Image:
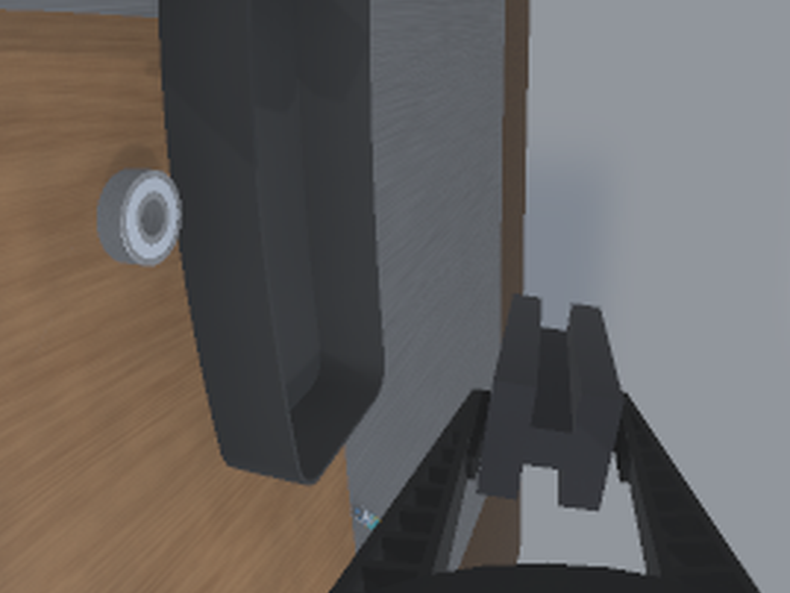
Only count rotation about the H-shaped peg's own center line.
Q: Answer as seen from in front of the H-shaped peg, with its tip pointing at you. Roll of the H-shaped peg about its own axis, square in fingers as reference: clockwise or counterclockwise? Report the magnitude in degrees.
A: 9° counterclockwise
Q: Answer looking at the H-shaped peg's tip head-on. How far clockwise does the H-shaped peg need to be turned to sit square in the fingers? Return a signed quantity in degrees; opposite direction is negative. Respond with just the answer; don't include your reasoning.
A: +9
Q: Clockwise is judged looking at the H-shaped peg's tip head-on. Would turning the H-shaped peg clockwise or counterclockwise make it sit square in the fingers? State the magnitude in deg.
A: 9° clockwise
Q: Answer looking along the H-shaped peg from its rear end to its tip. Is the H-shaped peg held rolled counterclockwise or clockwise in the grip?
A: Clockwise
